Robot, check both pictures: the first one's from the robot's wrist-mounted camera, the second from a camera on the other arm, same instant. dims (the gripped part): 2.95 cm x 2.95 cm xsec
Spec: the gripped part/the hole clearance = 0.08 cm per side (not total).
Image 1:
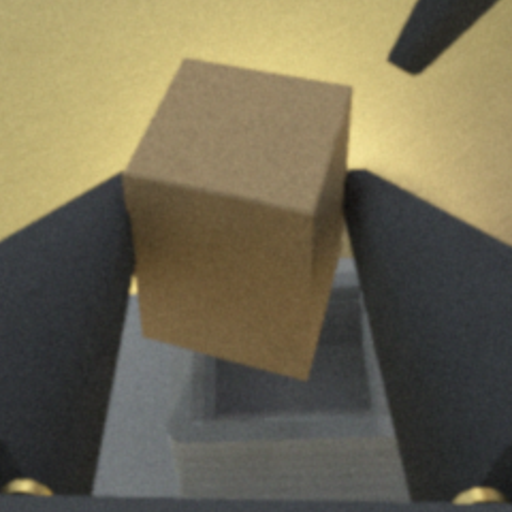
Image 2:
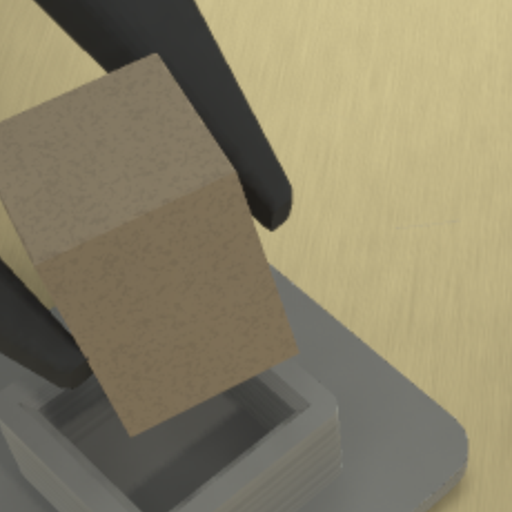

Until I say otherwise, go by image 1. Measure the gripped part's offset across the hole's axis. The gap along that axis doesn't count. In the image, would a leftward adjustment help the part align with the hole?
No
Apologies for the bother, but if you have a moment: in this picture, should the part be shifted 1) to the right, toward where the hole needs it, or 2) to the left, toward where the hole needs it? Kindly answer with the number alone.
1
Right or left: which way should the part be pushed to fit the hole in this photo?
It should be pushed to the right.
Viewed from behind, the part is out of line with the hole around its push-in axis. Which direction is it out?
Clockwise
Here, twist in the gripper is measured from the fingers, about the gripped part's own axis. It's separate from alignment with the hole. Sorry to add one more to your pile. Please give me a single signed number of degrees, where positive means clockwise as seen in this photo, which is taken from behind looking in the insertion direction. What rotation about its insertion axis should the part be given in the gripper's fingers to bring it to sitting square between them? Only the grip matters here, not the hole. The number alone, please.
-17
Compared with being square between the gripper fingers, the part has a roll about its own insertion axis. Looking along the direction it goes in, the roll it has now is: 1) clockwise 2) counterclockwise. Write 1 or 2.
1
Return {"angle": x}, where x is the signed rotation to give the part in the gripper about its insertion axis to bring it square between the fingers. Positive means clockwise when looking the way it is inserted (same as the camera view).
{"angle": -17}
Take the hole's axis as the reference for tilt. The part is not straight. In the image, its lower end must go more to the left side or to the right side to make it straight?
right
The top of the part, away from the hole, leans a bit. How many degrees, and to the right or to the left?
4° to the right
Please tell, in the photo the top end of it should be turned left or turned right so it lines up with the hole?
left
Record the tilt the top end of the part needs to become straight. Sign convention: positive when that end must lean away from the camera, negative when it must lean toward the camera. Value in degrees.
8°
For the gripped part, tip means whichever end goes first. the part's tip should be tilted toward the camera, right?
yes
